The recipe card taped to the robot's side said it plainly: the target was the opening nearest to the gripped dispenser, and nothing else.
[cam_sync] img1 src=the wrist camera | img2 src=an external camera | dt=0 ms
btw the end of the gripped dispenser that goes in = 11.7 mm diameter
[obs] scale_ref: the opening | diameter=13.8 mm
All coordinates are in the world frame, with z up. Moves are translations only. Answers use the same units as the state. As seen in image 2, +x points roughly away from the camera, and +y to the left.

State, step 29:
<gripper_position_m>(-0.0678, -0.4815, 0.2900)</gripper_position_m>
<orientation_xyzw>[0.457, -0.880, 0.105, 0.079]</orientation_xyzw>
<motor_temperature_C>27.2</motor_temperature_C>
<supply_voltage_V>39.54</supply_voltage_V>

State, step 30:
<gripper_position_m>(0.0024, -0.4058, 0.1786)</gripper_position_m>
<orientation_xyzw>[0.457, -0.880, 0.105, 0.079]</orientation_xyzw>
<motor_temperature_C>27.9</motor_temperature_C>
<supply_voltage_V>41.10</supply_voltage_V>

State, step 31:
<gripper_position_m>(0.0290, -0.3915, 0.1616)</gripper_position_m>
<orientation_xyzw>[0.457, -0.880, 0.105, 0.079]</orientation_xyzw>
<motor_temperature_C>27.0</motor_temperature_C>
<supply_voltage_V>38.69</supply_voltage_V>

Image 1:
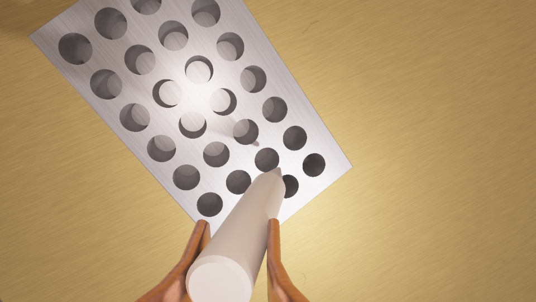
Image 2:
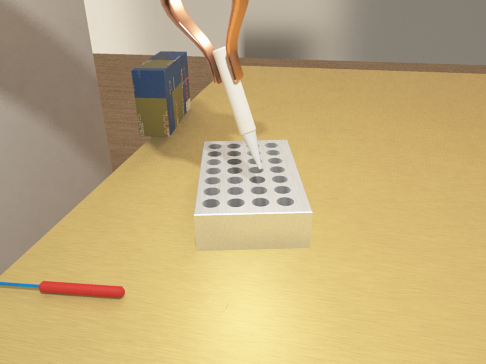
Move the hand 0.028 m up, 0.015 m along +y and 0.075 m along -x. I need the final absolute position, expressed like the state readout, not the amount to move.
(-0.0460, -0.3765, 0.1896)
